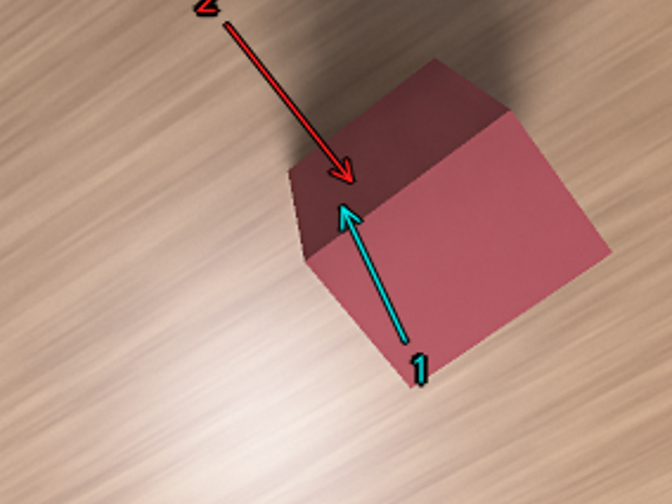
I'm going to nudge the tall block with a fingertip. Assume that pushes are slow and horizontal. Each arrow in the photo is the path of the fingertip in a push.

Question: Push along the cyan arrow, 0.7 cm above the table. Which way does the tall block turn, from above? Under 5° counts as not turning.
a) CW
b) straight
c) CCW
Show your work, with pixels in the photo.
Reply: The push goes from [405, 341] to [342, 208].
In the photo, it goes mostly up.
The center of mass is at [424, 205]. Projected to the push's height, it's at [404, 174].
The push's line passes left of the center of mass.
Pushing up, left of the center of mass, turns it clockwise.
Answer: a
